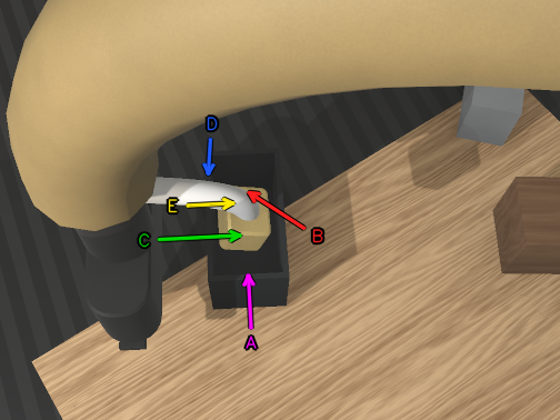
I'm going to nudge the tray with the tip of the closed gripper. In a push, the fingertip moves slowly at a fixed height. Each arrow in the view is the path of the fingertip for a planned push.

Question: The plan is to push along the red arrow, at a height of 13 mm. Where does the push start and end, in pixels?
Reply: From [303, 228] to [249, 192]

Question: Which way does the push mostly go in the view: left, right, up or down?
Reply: left

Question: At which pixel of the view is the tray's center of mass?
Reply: [245, 232]

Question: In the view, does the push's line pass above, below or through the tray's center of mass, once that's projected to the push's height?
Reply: Above it

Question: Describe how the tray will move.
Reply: It slides, and turns counterclockwise by about 30° (seen from above).
